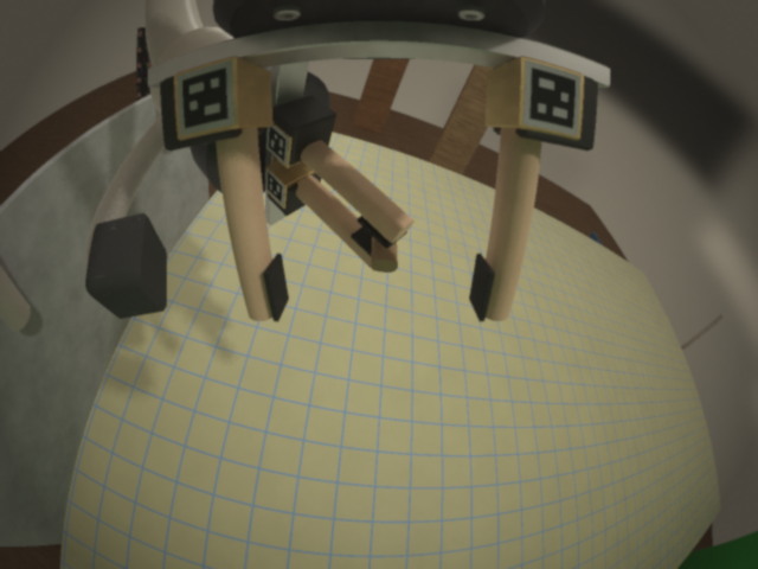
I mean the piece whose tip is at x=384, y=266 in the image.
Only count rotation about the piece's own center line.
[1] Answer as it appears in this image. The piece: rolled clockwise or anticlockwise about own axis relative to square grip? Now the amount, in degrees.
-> anticlockwise, 10°
